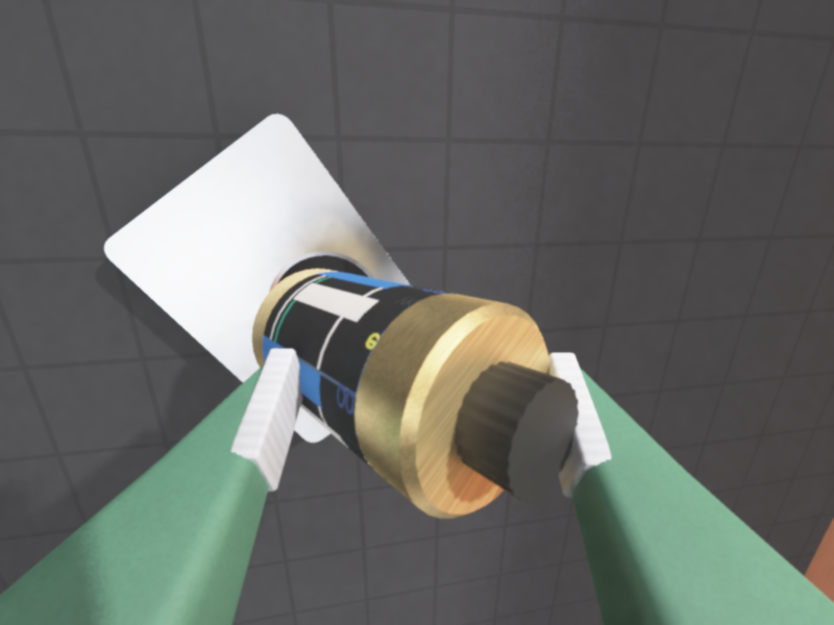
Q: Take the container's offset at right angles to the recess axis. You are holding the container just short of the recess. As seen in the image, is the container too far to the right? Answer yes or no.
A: No
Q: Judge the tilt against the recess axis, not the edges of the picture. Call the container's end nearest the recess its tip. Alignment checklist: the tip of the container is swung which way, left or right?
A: left
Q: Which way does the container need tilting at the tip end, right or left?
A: Right
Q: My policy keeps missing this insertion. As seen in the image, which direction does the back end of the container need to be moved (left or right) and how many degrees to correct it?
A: Left, 28 degrees
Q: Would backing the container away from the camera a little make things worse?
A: No
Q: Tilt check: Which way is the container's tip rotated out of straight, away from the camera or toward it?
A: The tip is rotated 13° away from the camera.
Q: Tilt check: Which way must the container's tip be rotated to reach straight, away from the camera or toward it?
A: The tip must be rotated 13° toward the camera.
